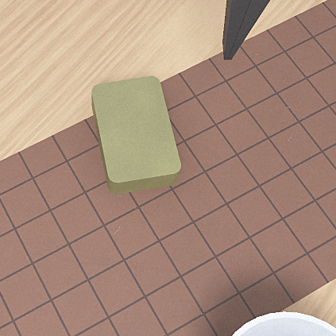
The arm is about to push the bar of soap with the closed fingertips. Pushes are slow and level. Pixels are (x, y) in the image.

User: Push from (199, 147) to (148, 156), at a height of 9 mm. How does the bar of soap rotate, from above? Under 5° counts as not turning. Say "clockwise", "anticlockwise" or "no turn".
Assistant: clockwise
